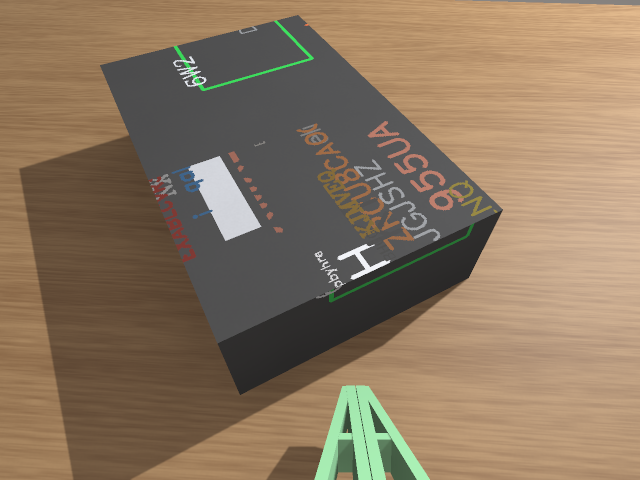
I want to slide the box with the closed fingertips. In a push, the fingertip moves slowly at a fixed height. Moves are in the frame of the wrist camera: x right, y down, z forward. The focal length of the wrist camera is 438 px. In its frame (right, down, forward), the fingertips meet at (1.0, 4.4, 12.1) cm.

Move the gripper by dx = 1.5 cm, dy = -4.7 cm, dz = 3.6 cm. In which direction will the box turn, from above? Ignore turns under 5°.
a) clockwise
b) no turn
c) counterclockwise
c

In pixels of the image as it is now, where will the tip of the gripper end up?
(388, 231)

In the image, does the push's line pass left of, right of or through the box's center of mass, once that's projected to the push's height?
Right of it

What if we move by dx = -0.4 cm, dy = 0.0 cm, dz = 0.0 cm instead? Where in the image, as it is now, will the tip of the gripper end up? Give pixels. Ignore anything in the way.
(340, 398)

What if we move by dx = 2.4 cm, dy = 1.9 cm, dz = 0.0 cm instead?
(443, 466)

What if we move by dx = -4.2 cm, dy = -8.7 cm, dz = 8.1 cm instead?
(250, 145)
